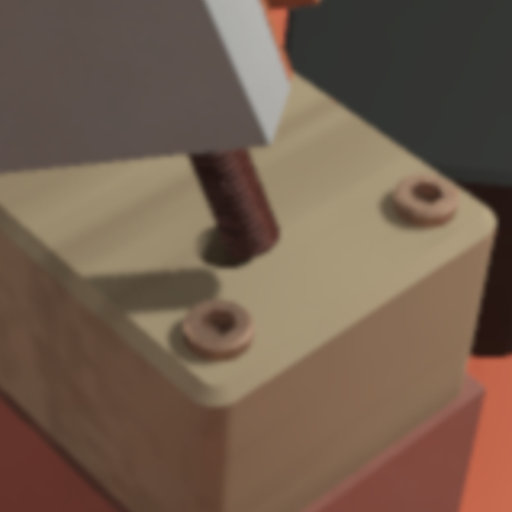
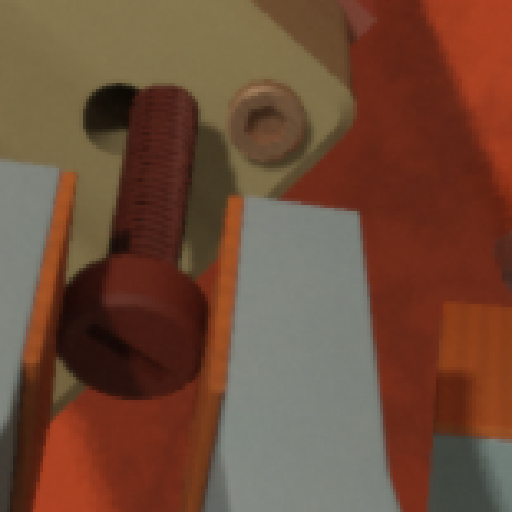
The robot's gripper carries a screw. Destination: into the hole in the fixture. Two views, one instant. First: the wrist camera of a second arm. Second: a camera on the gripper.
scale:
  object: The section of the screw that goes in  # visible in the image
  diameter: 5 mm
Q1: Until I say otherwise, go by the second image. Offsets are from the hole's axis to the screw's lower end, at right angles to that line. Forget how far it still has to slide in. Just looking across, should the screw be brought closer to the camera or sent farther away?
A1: farther away
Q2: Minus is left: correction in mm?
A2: -3.2 mm
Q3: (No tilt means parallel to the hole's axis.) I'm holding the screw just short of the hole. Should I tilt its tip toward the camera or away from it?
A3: Away from the camera.
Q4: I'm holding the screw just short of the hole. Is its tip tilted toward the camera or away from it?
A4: Toward the camera.
